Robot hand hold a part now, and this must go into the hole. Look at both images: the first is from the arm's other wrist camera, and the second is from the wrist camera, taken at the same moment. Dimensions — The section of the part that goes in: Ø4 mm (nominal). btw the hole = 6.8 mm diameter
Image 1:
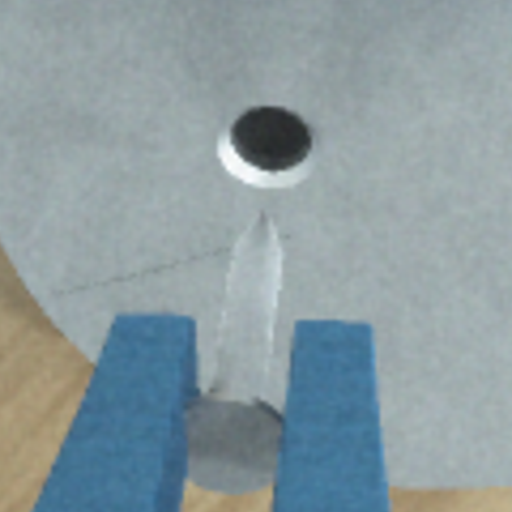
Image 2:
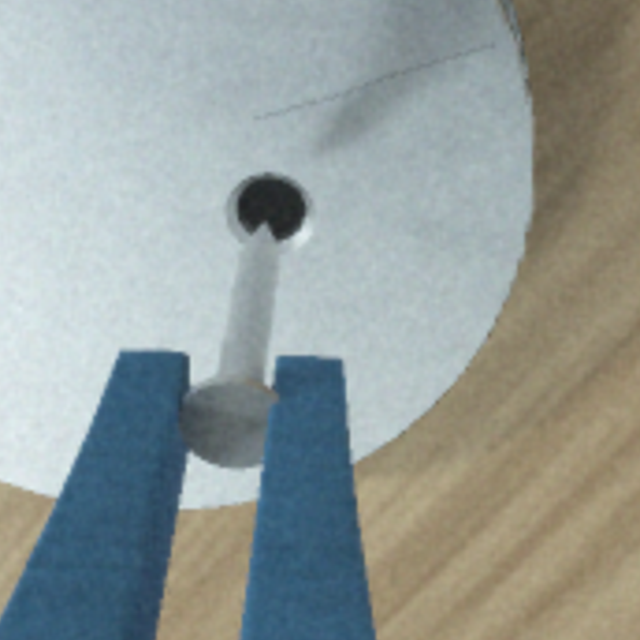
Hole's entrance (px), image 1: (269, 147)
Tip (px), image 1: (264, 212)
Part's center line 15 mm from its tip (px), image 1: (247, 324)
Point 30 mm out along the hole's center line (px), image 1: (234, 405)
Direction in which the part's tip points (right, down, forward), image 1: [0.02, -0.65, 0.76]
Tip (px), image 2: (264, 225)
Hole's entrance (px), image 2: (270, 214)
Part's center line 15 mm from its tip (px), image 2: (249, 320)
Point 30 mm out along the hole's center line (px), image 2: (240, 381)
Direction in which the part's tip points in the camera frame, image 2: [0.03, -0.64, 0.77]
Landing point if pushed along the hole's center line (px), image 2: (270, 196)
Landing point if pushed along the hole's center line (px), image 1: (270, 165)

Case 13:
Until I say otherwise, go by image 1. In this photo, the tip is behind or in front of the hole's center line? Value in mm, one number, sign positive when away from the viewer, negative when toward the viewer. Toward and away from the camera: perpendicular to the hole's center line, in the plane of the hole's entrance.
+1.9

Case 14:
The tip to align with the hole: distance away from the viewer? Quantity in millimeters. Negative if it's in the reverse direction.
-1.9

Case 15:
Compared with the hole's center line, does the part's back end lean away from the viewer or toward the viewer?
Toward
